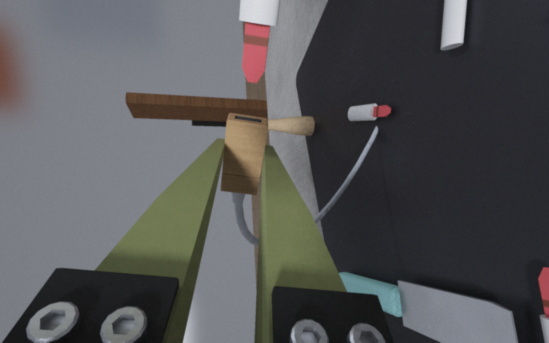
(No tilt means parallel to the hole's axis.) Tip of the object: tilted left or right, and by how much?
Right by 2°
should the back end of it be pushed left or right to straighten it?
right
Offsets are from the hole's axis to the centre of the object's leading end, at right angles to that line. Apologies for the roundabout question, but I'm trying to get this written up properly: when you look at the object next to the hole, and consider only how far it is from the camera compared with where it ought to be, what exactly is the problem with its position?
It's too far from the camera
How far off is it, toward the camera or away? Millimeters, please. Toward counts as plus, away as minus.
-12.9 mm
